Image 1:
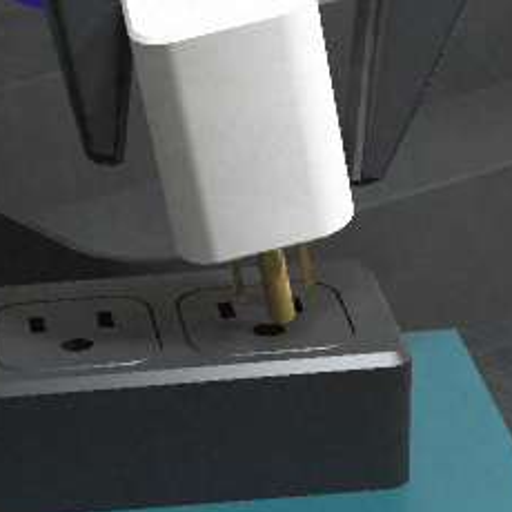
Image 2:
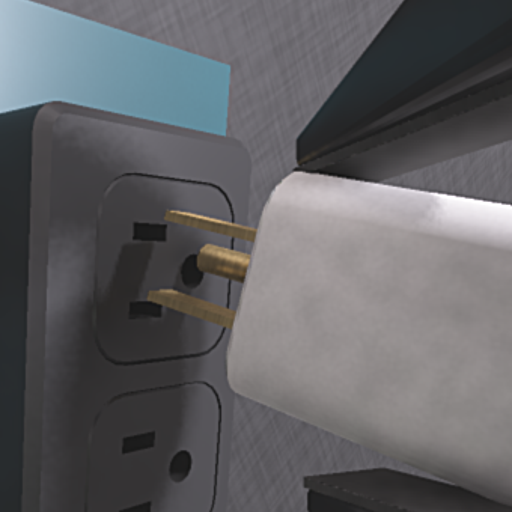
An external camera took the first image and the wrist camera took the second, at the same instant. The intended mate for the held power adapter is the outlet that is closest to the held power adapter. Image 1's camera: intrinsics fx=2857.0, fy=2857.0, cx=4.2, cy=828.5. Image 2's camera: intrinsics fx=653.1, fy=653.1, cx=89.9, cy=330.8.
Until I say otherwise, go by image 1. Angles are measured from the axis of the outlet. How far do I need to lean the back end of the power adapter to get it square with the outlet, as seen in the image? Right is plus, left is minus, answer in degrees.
9°

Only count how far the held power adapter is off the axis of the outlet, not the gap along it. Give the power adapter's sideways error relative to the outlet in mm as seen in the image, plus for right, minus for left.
+2.6 mm

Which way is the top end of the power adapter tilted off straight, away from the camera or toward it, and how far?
Toward the camera, 10 degrees

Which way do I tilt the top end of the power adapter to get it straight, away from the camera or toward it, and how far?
Away from the camera, 10 degrees
